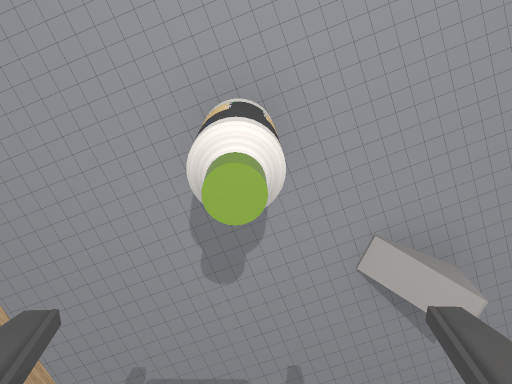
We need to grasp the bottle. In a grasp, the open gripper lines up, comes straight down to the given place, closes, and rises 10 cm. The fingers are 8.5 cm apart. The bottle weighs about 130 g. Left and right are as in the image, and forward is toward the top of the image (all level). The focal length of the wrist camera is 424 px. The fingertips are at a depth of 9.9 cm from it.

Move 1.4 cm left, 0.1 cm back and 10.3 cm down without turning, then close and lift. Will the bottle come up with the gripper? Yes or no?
Yes

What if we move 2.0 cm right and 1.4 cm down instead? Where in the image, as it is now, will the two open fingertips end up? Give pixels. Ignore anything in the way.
(158, 282) and (478, 280)

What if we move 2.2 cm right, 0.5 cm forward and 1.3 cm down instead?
(164, 268) and (489, 266)

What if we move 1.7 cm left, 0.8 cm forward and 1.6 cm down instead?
(14, 254) and (340, 252)

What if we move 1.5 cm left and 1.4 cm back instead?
(8, 364) and (359, 360)

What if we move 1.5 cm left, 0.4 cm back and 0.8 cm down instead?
(14, 310) and (353, 307)

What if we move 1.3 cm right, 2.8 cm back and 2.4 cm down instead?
(149, 345) and (424, 342)
